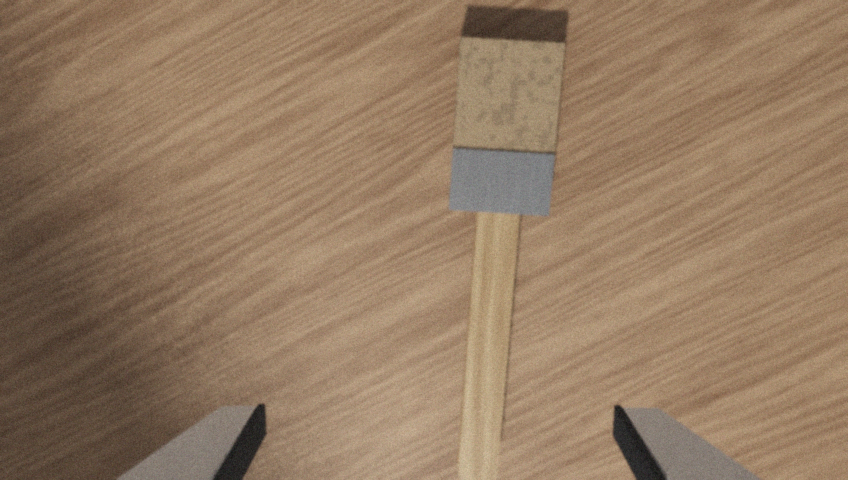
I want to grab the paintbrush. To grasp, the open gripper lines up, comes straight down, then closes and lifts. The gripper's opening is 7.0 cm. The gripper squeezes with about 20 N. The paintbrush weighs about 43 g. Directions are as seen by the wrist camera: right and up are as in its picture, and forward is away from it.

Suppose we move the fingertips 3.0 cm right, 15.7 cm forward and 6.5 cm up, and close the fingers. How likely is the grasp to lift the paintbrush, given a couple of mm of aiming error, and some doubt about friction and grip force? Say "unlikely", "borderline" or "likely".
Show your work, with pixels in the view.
Open fingertips: (419, 174) and (581, 173)
Their height above the table: 0.5 cm
Way in: clear.
The fingers overlap it by 0.8 cm from their tips.
Width at the pads: 4.2 cm
Once gripped, the pads press on it head-on.
Weight: about 43 g
Center of mass: (496, 229), 2.4 cm horizontally from the middle of where it's gripped
The pads can hold that.
Answer: likely

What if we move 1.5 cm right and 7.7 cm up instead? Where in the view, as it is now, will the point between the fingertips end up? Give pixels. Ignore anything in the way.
(513, 36)

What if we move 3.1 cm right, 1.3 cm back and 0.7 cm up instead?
(609, 398)

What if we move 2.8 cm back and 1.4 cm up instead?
(442, 377)

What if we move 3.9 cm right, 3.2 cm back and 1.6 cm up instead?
(695, 373)
